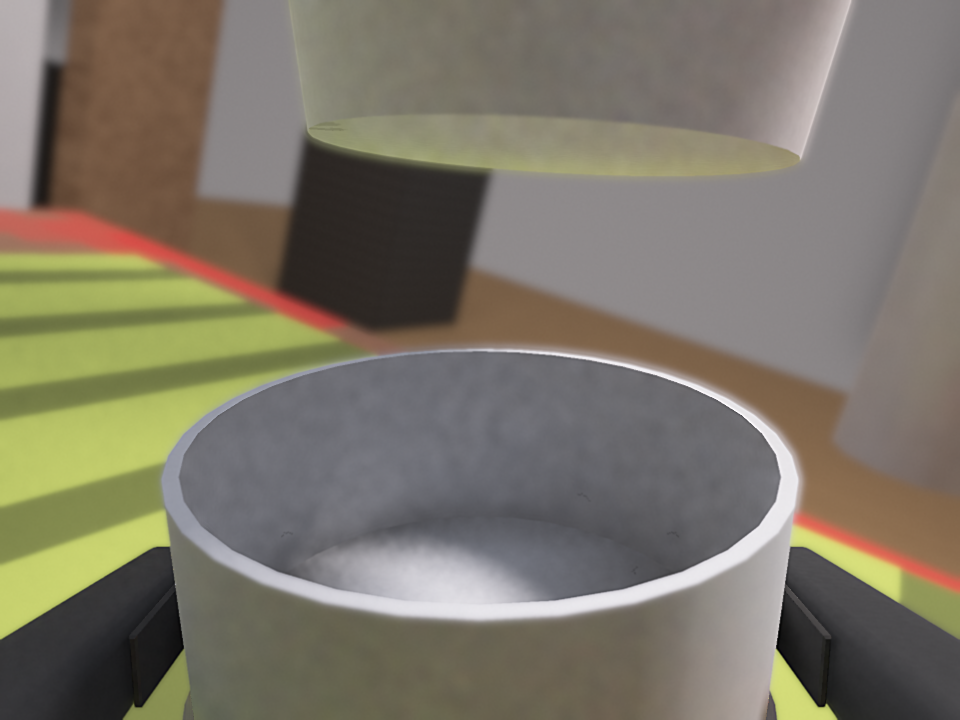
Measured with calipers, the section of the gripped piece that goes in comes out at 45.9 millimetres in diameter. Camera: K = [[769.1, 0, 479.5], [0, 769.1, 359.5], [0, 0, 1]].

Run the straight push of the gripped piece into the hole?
No. Swing the gripped piece's rear end 3 degrees left and 9 degrees towards the camera, pivoting on its leading end. Shift the gripped piece 6.0 mm left and 12.9 mm towards the camera. Then guide it straight in.
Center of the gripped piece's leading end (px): [548, 153]
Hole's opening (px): [480, 433]
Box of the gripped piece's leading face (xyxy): [308, 114, 800, 177]
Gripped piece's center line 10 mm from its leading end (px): [556, 46]
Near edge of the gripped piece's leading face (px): [564, 118]
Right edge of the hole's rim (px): [765, 439]
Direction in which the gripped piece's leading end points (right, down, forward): [-0.07, 0.98, 0.16]
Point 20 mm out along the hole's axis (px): [480, 212]
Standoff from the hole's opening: 24.1 mm
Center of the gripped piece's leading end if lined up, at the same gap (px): [480, 161]
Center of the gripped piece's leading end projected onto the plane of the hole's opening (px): [542, 387]
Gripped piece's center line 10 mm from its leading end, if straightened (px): [550, 43]
